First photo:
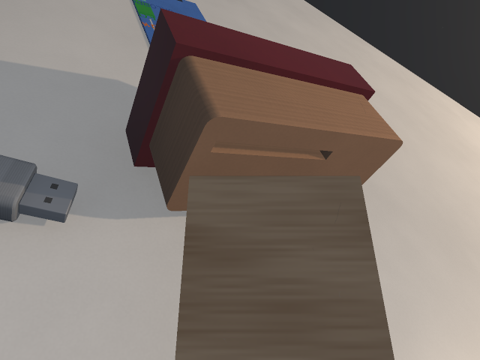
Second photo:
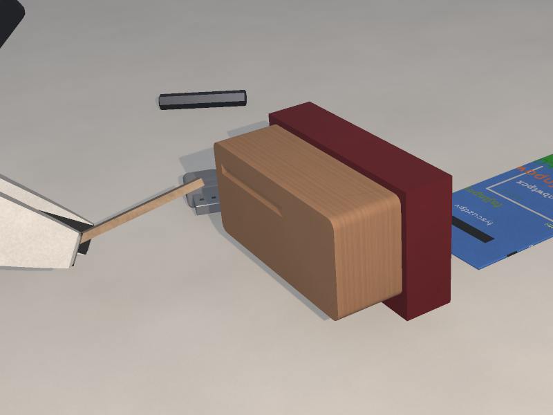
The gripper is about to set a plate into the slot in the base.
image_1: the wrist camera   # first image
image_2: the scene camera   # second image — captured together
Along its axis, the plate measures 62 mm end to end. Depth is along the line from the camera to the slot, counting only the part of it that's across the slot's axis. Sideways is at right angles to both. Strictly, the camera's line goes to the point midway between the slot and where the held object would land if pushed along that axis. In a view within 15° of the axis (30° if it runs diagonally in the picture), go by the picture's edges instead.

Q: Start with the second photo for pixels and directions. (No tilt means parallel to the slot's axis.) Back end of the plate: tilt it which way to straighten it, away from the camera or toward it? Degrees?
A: Toward the camera, 20.4°

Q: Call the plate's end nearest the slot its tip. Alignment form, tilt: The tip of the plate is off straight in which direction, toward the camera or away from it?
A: The tip is off straight by 20.4° toward the camera.

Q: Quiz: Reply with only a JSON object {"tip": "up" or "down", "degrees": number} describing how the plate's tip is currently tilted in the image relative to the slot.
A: {"tip": "up", "degrees": 7.1}

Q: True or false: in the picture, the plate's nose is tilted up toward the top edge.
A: True

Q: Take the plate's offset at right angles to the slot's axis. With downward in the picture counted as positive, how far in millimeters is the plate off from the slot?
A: -8.6 mm

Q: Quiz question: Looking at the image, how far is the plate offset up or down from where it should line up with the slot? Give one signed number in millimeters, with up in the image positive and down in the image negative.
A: +8.6 mm

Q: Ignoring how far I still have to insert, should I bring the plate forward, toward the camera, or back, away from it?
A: I should bring it forward.
